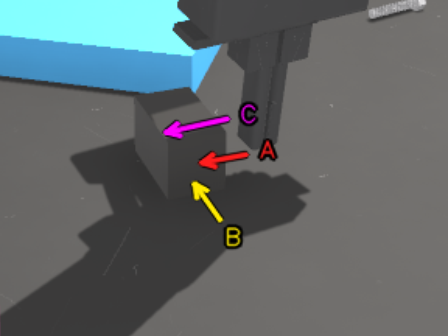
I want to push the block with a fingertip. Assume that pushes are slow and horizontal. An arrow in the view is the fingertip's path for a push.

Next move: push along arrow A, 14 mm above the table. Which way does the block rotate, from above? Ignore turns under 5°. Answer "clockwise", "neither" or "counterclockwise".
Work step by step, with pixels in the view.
The push goes from [246, 154] to [201, 162].
In the view, it goes mostly left.
The center of mass is at [178, 141]. Projected to the push's height, it's at [178, 150].
The push's line passes below the center of mass.
Pushing left, below the center of mass, turns it clockwise.
Answer: clockwise
